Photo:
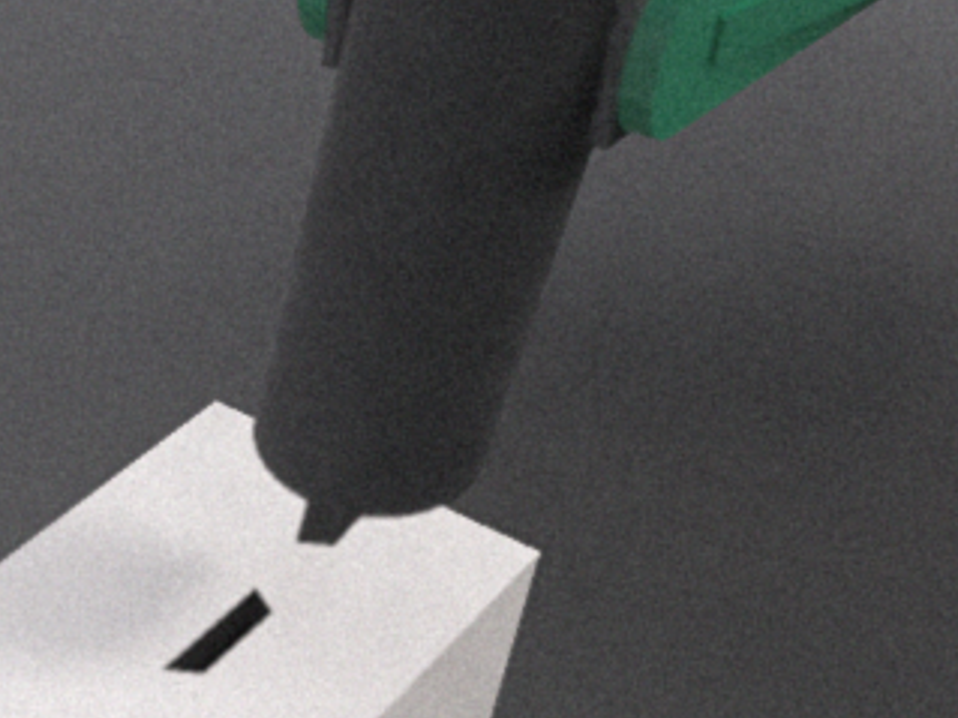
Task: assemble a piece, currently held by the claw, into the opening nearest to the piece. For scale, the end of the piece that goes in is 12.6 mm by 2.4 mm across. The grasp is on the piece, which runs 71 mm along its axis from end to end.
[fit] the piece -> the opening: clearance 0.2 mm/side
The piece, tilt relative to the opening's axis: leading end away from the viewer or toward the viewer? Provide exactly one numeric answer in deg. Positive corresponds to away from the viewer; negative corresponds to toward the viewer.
3

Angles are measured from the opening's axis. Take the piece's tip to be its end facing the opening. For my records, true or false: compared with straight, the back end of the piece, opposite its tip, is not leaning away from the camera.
True

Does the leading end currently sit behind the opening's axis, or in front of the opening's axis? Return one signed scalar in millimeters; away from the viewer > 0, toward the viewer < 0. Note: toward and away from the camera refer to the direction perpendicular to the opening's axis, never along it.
4.8

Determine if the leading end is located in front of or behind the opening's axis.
Behind

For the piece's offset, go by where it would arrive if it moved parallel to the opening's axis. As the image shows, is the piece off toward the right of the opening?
Yes

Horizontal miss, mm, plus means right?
7.2 mm
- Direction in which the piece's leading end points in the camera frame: [-0.11, 0.72, 0.69]
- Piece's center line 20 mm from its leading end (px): (414, 282)
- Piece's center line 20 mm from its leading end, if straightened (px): (400, 272)
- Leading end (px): (348, 509)
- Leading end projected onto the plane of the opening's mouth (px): (326, 614)
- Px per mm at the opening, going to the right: 13.3
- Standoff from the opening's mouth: 10.1 mm

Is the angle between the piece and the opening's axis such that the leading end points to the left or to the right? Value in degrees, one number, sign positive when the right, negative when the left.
-3

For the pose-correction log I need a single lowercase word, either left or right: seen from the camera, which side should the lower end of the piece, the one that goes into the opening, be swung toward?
right

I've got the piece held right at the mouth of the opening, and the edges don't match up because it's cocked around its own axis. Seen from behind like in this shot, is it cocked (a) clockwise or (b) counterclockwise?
b

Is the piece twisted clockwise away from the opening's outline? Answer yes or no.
No
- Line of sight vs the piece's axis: 52°
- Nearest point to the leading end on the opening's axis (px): (243, 529)
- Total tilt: 4°
